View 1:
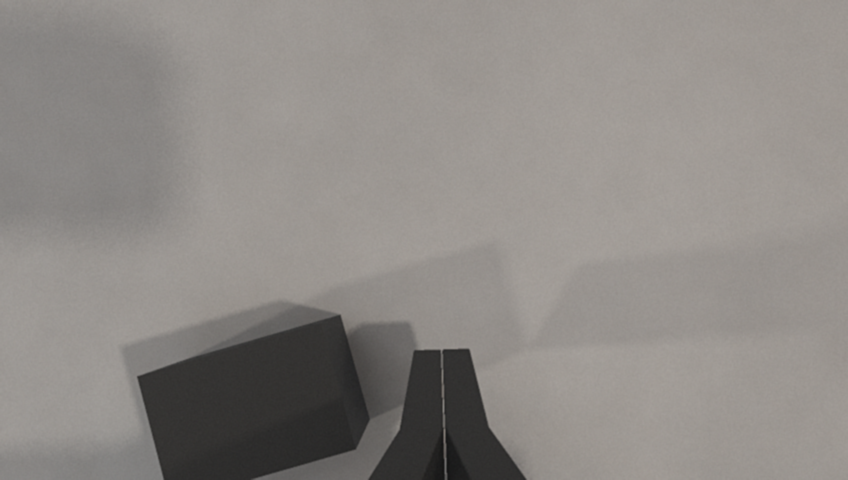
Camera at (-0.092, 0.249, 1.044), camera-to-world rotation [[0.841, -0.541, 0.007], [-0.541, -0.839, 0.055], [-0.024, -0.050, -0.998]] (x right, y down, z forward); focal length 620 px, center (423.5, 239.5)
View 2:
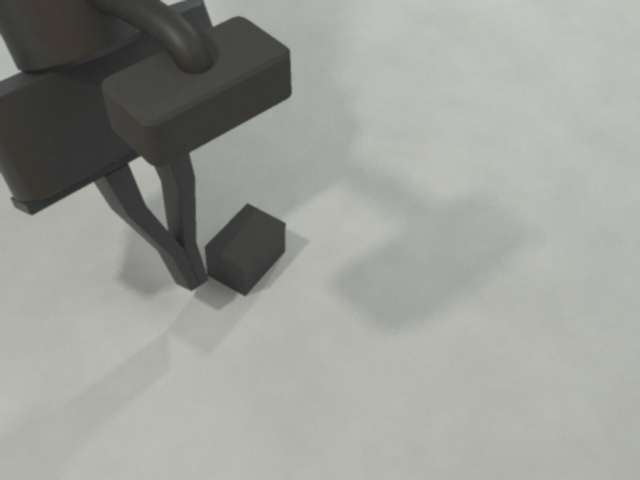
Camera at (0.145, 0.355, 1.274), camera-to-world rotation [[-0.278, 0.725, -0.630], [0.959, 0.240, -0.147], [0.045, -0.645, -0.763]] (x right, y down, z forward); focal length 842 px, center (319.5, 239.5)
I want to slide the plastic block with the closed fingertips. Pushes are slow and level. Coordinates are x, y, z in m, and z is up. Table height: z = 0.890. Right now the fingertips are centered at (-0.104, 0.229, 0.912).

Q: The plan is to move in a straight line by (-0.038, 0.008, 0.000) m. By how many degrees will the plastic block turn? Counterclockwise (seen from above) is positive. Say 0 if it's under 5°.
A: -30

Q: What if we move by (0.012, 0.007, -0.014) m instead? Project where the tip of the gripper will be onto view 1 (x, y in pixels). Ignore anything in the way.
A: (471, 319)
